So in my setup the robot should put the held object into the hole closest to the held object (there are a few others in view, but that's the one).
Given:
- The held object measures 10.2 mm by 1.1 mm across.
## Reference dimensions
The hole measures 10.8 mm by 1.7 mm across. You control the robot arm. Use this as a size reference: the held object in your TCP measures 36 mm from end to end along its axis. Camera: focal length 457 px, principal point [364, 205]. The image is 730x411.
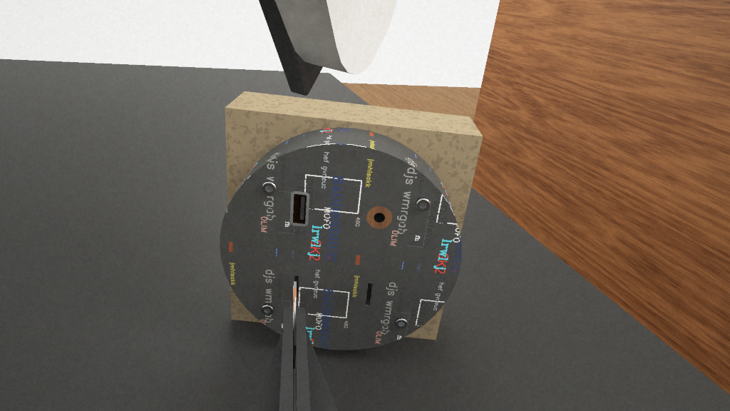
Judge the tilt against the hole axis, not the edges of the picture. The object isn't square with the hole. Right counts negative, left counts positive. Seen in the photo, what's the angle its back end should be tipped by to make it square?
9°
